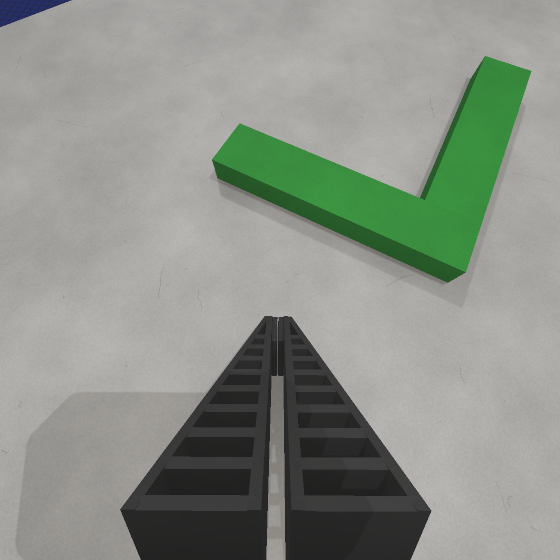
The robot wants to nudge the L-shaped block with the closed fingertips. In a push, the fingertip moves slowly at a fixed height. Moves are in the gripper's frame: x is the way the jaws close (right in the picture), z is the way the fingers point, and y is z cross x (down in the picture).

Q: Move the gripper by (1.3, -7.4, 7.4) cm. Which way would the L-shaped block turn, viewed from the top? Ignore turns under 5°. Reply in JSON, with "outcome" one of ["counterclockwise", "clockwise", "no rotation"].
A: {"outcome": "clockwise"}
